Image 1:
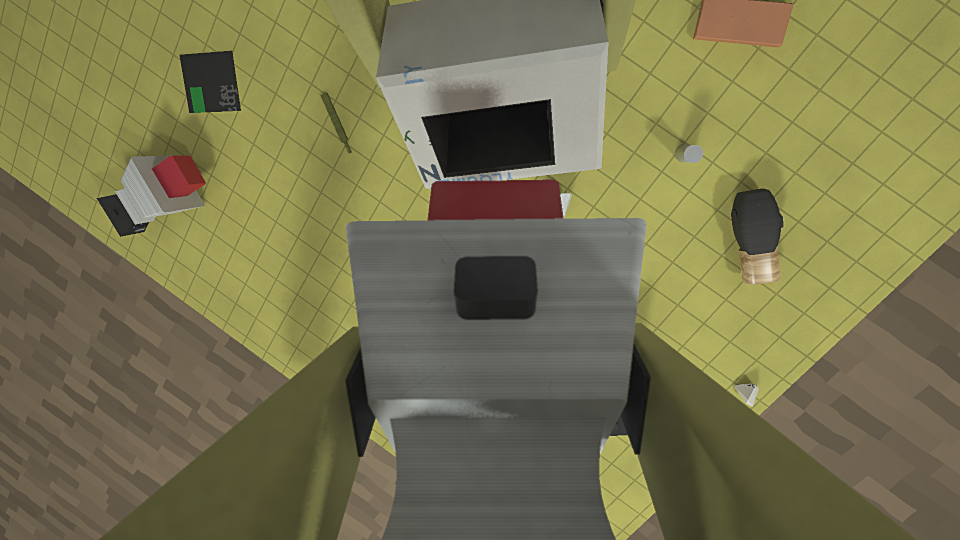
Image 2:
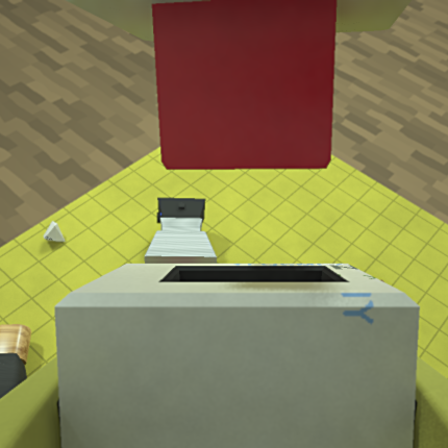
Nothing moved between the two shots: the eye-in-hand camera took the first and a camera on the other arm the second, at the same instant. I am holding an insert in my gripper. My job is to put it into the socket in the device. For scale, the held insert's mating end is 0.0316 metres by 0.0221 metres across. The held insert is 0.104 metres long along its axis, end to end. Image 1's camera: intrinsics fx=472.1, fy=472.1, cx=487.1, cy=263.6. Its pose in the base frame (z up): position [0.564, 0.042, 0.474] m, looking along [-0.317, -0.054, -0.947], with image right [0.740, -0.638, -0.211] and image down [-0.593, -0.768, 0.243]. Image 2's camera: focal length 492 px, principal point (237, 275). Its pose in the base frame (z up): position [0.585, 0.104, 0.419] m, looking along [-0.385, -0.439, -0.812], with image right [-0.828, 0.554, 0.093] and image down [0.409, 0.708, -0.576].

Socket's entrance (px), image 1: (492, 142)
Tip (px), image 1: (495, 210)
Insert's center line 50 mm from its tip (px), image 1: (496, 385)
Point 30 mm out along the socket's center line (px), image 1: (493, 228)
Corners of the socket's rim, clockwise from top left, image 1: (425, 119), (547, 102), (551, 163), (446, 175)
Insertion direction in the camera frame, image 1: [0.00, -0.87, 0.50]
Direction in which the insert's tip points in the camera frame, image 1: [0.00, -0.78, 0.63]
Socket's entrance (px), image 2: (252, 273)
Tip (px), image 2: (251, 165)
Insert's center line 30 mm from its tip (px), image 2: (249, 2)
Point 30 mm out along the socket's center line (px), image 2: (252, 123)
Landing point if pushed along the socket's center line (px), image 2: (250, 271)
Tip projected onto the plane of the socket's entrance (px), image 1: (494, 149)
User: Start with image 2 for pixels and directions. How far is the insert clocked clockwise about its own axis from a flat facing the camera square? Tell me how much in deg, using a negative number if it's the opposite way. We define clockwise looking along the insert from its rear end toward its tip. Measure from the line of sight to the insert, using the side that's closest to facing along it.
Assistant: 7
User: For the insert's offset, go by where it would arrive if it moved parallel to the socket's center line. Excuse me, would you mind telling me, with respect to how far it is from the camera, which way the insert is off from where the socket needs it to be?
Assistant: Too far from the camera
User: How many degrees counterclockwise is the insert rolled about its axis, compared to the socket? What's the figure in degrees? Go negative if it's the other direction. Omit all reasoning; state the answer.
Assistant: -8
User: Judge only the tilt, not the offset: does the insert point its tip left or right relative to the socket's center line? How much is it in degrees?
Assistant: Right, 1°
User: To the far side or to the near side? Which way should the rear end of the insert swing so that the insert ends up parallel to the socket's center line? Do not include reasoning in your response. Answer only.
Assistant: Far side
